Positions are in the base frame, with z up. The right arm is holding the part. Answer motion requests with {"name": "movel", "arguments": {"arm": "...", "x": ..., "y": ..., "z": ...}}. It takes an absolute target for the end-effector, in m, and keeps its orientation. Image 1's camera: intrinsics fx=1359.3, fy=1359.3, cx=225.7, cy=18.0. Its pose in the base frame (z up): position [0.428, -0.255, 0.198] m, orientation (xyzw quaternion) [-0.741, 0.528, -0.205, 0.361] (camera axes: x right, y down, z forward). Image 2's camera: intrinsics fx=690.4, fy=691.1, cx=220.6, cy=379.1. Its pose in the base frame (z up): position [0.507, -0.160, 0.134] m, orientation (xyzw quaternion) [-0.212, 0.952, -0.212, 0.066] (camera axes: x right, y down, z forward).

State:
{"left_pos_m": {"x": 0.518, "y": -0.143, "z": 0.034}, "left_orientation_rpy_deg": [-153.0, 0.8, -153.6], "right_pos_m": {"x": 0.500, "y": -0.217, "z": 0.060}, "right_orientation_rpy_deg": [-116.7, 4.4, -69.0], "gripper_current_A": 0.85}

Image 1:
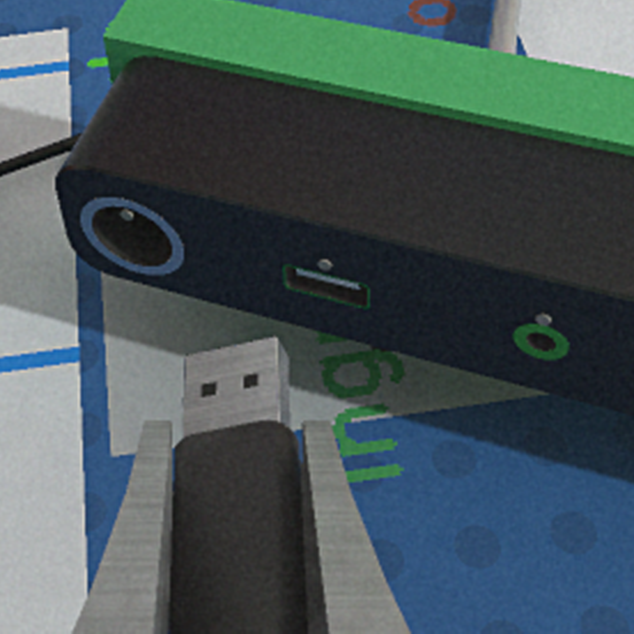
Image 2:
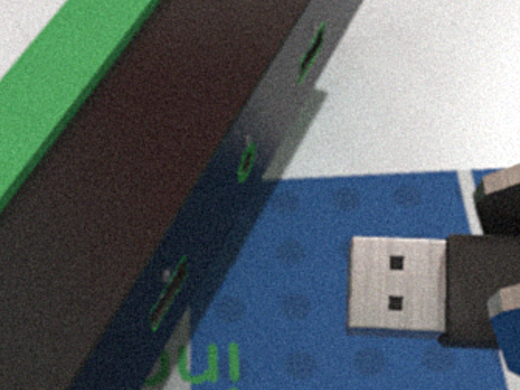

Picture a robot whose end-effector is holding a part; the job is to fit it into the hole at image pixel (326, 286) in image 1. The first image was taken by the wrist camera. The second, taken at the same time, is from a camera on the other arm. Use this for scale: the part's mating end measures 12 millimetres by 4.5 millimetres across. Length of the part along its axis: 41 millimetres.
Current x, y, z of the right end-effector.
{"x": 0.500, "y": -0.217, "z": 0.060}
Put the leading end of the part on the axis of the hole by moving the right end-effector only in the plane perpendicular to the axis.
{"name": "movel", "arguments": {"arm": "right", "x": 0.500, "y": -0.218, "z": 0.037}}
